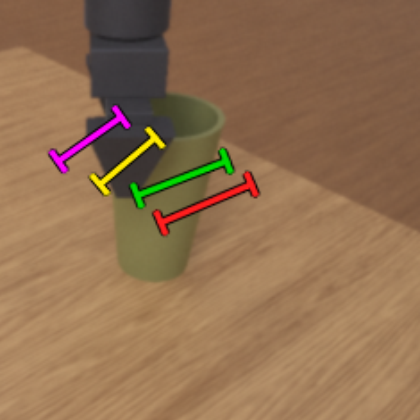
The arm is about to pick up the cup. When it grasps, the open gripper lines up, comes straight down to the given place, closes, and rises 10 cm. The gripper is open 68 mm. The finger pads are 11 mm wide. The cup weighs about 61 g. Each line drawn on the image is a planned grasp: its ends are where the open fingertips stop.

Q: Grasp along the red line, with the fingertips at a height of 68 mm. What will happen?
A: It slips out as the fingers close.
